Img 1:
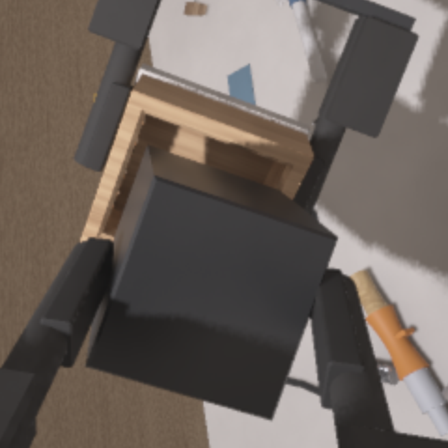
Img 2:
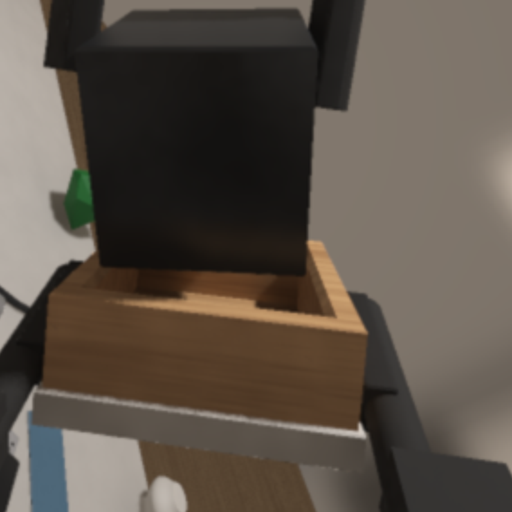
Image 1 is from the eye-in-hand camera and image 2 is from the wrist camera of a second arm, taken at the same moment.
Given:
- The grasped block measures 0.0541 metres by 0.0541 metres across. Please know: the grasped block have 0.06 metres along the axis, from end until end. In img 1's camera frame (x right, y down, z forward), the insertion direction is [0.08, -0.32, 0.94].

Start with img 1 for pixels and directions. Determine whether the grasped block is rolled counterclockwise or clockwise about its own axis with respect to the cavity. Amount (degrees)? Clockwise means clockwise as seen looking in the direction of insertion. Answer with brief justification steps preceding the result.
Across its leading end, its midline runs from (125, 212) to (253, 254)
Matched to the cavity, that would run from (125, 212) to (253, 253)
So it's rolled about 0°
Answer: 0°
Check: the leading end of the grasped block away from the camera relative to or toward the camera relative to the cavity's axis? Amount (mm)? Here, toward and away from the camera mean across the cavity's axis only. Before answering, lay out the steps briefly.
Img 1: leading end at (190, 233), cavity at (190, 203)
Img 2: leading end at (210, 218), cavity at (215, 261)
Let g be the gap along the axis, d the offset away from img 1's camera, and s the offset to the right in img 1
s ≈ 1.5 mm
In img 1 it looks 11.3 mm out along the axis: 0.51 g + 0.86 d - 0.01 s = 11.3
In img 2 it looks 12.8 mm out along the axis: 0.95 g + 0.3 d - 0.06 s = 12.8
Solving: g = 11.6 mm, d = 6.3 mm
Answer: Away, 6.3 mm
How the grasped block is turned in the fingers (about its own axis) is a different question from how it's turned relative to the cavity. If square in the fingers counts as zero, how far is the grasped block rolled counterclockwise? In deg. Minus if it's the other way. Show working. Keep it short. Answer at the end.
Across its leading end, its midline runs from (125, 212) to (253, 254)
Square in the fingers, that would run from (121, 229) to (256, 237)
So it's rolled about 15° clockwise
Answer: -15
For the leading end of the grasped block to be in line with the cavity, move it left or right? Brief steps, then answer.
Leading end at (190, 233), cavity at (190, 203)
Gap along the axis ≈ 11.5 mm
Pushed straight in, it lands at (192, 217)
Its miss has a component of 3.8 px right
Scale that way ≈ 2.49 px/mm
Offset = 3.8 / 2.49 = 1.5 mm
Answer: Left
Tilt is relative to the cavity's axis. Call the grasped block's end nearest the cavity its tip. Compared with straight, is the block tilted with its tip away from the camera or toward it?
It's tilted with its tip away from the camera.
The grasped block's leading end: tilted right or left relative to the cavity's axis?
Left
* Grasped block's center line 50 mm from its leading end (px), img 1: (209, 286)
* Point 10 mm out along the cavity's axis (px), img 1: (188, 216)
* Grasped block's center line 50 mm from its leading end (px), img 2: (206, 61)
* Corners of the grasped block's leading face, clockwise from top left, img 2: (145, 177), (290, 180), (301, 276), (104, 267)
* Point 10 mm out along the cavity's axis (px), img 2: (217, 228)
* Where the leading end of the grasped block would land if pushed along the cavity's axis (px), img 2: (207, 255)
